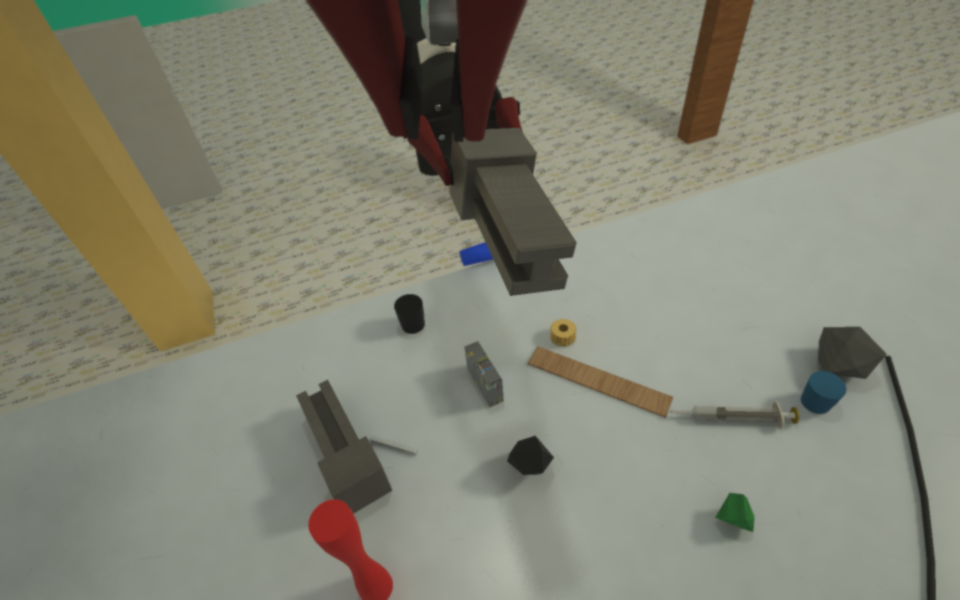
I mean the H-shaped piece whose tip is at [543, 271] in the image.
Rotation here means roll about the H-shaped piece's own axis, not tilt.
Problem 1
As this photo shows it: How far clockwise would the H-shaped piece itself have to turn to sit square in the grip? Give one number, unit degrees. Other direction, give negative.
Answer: -10
